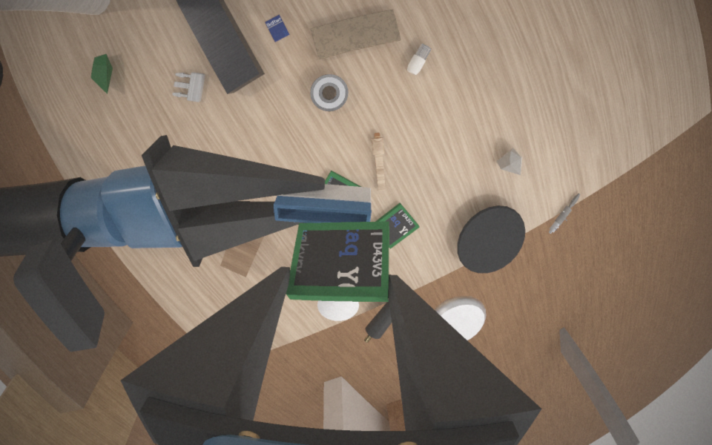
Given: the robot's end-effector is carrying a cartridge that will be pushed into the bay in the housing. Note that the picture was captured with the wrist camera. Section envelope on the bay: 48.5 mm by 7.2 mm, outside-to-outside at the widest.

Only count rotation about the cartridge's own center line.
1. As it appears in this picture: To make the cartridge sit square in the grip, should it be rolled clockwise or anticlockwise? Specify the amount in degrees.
11° clockwise
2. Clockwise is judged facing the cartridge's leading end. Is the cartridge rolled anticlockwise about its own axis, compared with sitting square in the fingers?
No
